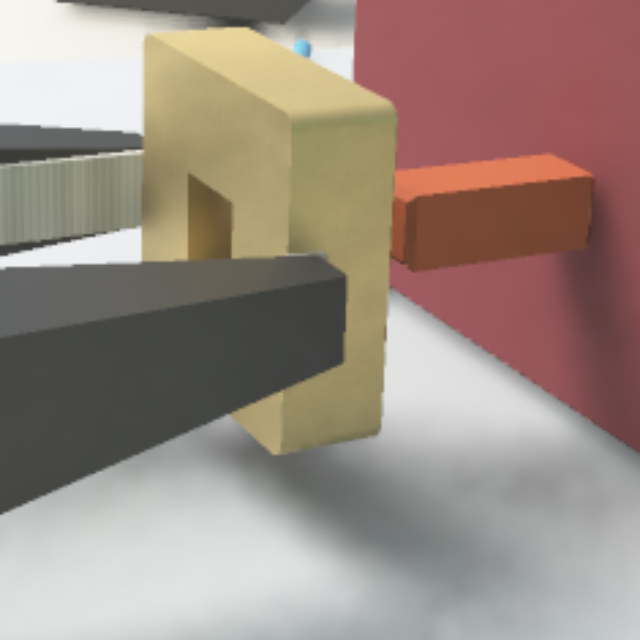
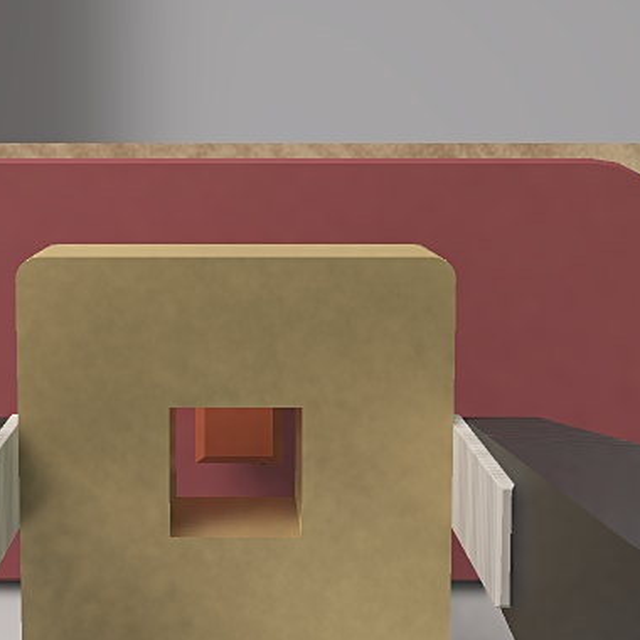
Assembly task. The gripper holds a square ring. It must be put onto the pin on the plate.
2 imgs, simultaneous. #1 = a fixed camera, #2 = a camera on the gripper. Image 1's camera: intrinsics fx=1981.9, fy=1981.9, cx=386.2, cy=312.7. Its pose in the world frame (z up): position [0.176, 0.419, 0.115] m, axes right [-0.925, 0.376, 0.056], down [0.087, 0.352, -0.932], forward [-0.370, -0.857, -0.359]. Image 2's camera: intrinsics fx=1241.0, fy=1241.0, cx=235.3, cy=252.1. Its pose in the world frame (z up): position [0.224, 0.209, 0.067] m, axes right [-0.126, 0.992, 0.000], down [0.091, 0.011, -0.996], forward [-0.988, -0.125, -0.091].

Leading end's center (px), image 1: (308, 224)
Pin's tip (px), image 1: (389, 222)
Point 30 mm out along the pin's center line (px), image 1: (179, 249)
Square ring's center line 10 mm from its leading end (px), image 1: (238, 233)
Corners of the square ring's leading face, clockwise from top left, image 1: (240, 23), (400, 105), (381, 441), (233, 322)
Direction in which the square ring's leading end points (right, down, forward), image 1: [0.87, -0.14, 0.47]
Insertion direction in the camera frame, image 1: [0.87, -0.13, 0.47]
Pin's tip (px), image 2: (238, 423)
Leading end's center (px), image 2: (235, 438)
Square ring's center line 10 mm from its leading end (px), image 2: (235, 462)
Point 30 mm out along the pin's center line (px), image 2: (238, 494)
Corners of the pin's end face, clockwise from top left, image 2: (204, 389), (273, 389), (272, 456), (204, 456)
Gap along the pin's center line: 11.8 mm
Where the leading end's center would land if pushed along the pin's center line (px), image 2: (235, 414)
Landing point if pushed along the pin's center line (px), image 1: (388, 214)

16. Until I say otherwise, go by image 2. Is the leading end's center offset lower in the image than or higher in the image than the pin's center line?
Higher

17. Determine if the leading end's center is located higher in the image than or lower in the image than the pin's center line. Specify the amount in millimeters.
Higher, 1.0 mm

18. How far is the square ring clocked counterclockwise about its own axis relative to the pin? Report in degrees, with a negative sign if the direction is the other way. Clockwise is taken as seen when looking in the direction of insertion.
0

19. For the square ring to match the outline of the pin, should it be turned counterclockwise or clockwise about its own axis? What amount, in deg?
0 deg

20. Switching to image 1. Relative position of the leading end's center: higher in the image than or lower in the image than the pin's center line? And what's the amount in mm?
Higher, 1.1 mm

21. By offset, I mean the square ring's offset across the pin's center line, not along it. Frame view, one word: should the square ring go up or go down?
down

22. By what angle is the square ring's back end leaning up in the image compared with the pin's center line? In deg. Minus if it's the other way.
0
